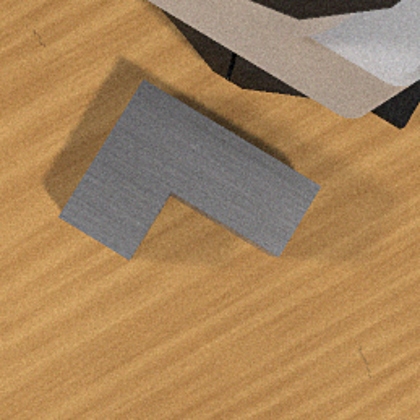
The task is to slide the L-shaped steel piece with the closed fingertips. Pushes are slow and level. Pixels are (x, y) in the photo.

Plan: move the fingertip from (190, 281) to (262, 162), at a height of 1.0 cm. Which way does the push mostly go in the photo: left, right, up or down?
up

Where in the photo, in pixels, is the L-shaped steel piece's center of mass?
(183, 180)

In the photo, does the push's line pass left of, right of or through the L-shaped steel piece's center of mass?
Right of it

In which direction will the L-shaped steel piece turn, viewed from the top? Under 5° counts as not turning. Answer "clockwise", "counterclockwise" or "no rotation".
counterclockwise
